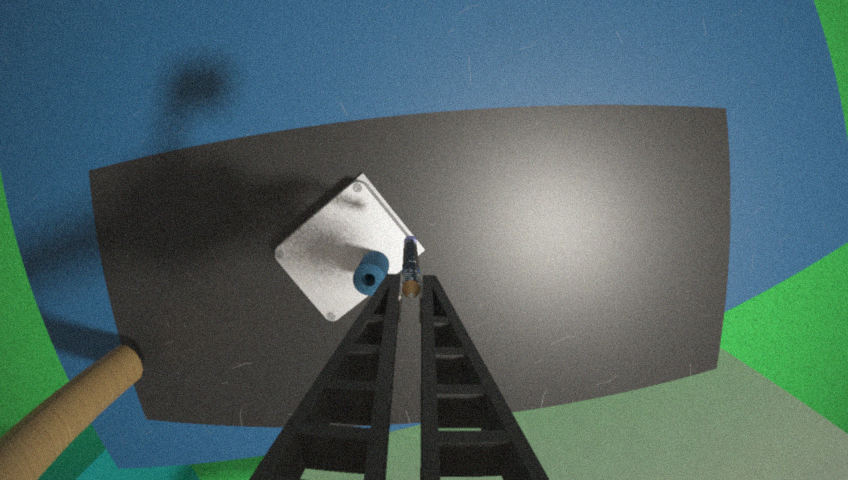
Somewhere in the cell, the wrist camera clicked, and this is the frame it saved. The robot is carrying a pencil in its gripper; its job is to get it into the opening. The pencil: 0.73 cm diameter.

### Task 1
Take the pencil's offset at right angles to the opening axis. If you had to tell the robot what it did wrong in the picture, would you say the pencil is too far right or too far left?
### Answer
I'd say it's too far right.
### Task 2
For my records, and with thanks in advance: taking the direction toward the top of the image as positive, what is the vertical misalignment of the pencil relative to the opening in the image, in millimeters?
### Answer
+33 mm
